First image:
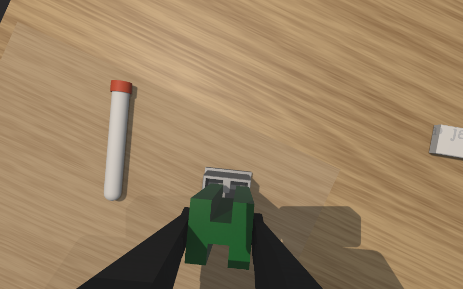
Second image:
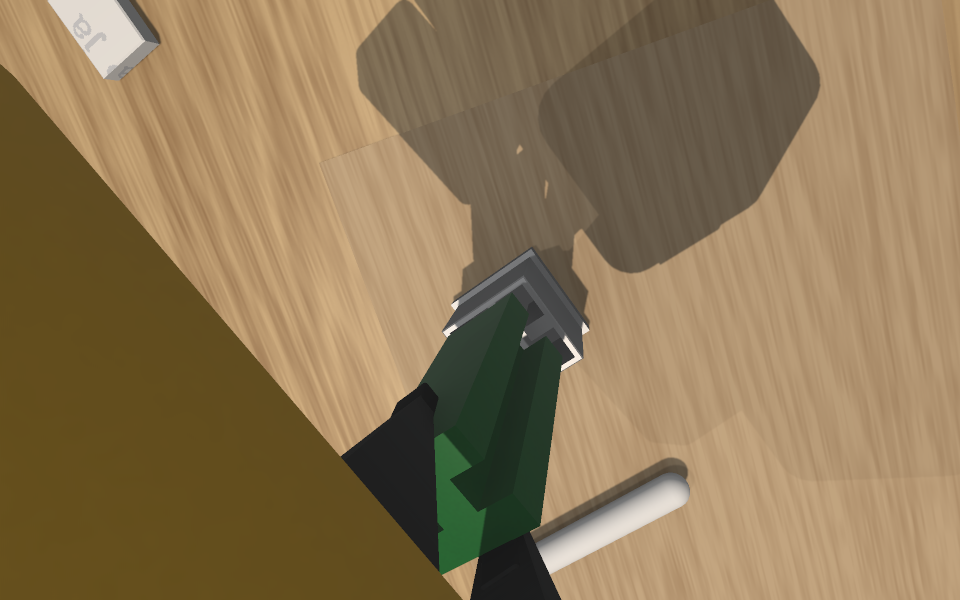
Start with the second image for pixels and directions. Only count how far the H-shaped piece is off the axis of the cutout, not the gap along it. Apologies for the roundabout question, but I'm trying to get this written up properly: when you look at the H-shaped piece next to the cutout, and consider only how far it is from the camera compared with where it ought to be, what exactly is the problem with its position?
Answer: It's too close to the camera
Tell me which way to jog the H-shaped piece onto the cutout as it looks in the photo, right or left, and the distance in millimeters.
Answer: Right, 2 millimeters
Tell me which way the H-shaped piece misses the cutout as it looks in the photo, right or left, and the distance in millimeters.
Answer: Left, 2 millimeters
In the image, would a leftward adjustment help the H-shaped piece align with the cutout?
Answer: No
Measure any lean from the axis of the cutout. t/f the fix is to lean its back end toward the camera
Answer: true
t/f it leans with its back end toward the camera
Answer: false
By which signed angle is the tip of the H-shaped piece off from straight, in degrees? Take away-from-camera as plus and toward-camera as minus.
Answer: -5°
